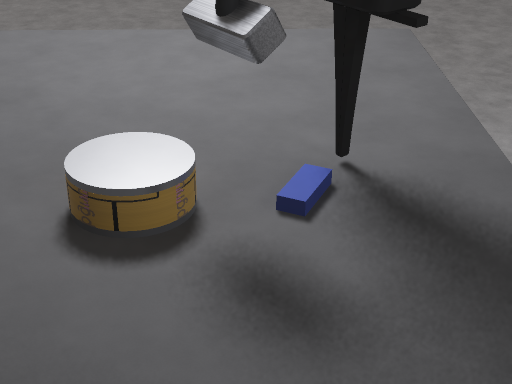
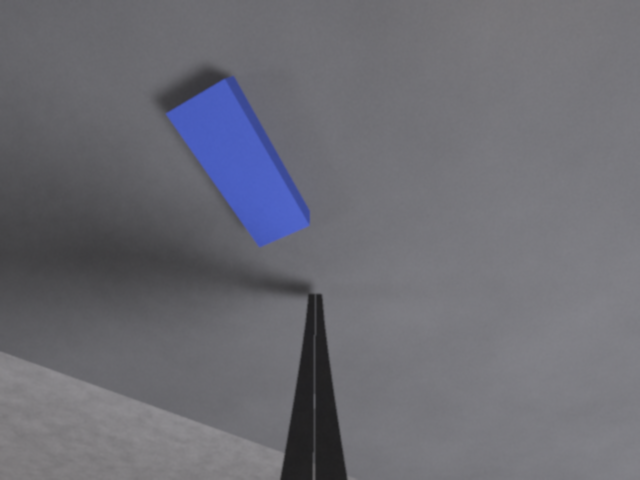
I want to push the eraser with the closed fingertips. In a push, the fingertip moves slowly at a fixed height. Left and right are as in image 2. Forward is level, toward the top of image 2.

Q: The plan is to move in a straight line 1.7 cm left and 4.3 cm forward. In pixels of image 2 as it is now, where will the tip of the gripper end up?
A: (268, 209)

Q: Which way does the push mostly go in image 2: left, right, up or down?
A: up

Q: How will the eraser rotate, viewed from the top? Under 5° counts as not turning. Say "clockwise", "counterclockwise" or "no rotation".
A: no rotation

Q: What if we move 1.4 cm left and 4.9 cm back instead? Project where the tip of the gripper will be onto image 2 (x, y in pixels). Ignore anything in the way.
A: (289, 372)

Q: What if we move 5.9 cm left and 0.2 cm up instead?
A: (176, 303)

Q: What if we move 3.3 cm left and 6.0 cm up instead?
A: (194, 449)
